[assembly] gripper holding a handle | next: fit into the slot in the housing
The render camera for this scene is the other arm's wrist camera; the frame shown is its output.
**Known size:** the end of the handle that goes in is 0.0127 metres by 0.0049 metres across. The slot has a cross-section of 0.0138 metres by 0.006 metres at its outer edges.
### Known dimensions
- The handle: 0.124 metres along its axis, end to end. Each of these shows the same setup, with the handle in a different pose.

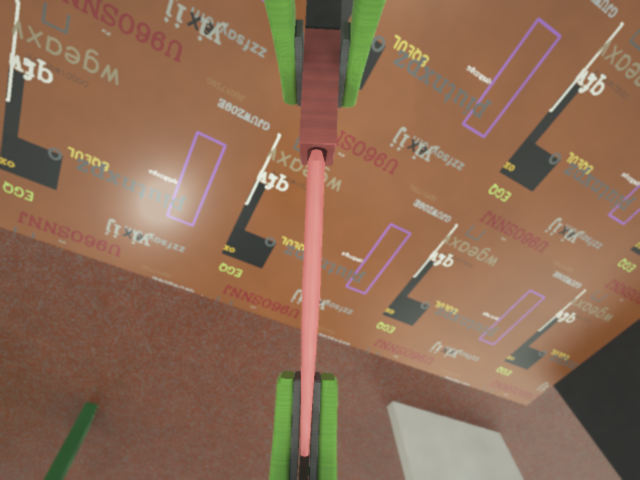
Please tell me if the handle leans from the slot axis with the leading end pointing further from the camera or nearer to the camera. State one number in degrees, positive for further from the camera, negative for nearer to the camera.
-2
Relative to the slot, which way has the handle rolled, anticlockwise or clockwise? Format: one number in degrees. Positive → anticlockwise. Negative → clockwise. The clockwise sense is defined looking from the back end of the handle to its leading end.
0
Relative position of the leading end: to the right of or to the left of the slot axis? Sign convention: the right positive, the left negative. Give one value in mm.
-0.2
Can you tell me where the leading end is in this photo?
(316, 154)

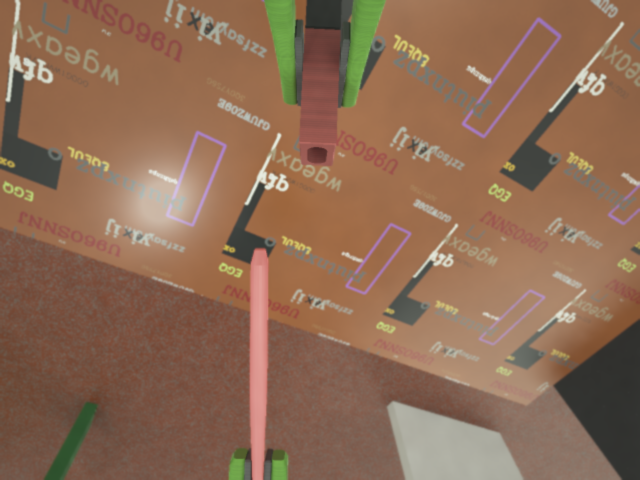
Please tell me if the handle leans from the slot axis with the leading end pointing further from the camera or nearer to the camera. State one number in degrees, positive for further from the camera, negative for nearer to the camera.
-11
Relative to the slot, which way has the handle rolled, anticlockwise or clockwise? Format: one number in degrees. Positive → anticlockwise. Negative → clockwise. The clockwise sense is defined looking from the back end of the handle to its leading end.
-7
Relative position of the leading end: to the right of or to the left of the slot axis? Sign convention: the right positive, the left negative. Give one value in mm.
-15.7
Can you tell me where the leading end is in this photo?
(260, 249)

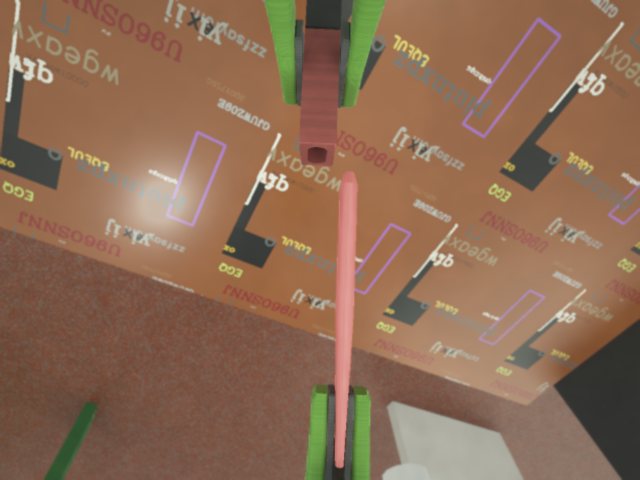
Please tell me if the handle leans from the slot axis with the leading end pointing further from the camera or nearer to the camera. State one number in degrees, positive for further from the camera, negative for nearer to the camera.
-3
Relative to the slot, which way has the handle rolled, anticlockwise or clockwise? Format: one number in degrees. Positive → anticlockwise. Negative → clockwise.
2
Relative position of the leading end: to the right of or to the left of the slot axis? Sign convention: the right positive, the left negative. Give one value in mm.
10.0
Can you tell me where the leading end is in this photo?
(348, 174)

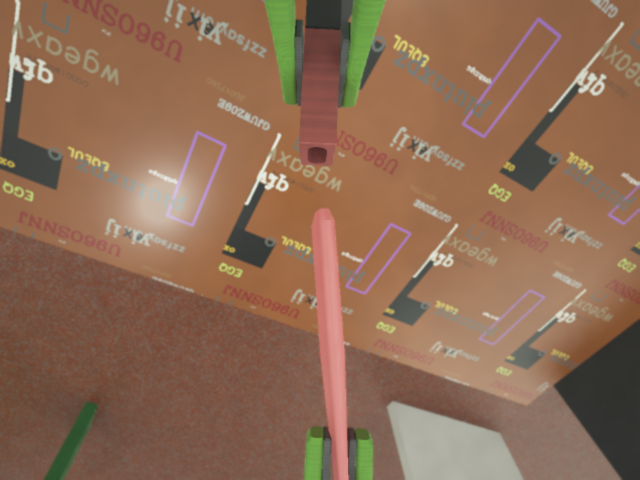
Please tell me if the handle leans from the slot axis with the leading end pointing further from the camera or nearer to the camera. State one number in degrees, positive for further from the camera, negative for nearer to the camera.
-1
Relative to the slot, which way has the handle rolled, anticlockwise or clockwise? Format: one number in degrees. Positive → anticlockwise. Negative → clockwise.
-13
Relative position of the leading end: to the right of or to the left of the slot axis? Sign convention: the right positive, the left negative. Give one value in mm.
2.2
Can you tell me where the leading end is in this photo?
(321, 211)

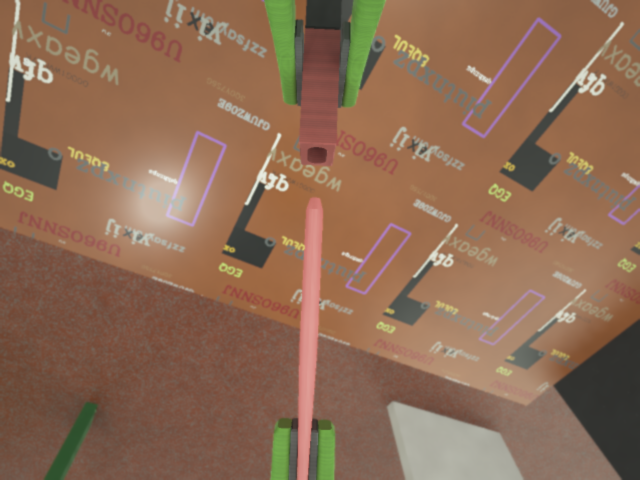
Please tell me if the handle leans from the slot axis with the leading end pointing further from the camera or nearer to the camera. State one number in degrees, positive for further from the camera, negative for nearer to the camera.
0
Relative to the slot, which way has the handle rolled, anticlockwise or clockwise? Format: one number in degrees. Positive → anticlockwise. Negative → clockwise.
0
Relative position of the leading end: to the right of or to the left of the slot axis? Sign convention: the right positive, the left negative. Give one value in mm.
0.0
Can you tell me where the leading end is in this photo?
(315, 200)

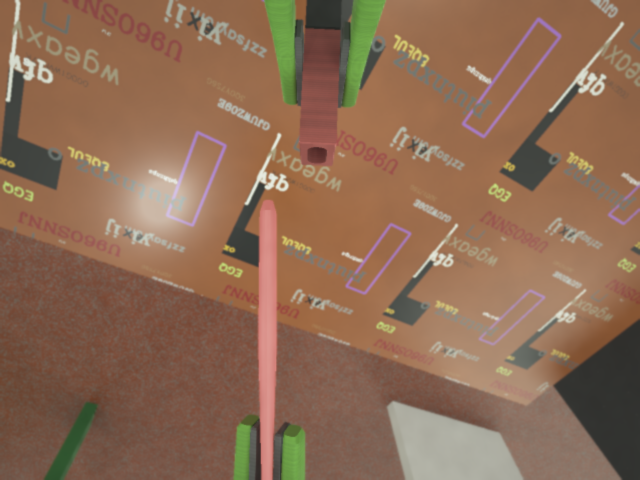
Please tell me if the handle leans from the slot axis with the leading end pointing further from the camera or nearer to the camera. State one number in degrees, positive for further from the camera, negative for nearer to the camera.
5
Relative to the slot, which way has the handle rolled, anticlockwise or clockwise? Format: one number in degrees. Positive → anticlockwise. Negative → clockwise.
-4
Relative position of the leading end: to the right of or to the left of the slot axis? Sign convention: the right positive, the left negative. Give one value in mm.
-14.3
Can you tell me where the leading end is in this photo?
(268, 203)

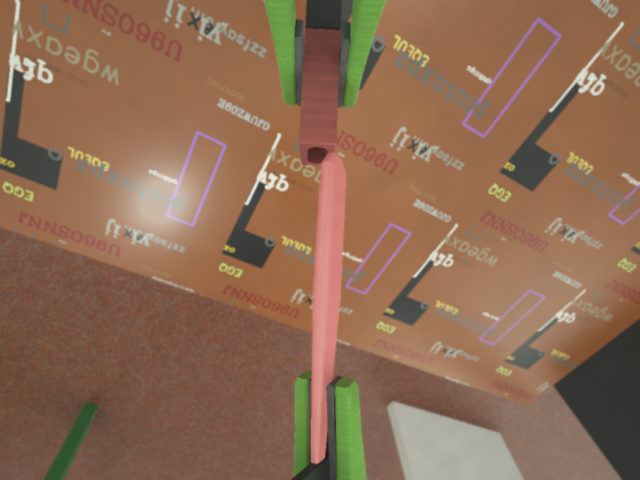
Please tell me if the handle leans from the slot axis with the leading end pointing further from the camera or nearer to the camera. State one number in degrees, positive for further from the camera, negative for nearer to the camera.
4
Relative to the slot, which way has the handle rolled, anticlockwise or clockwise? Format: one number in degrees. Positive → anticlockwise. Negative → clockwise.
25
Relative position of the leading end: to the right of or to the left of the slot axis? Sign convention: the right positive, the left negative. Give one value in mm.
5.5
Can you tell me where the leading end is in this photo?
(334, 158)
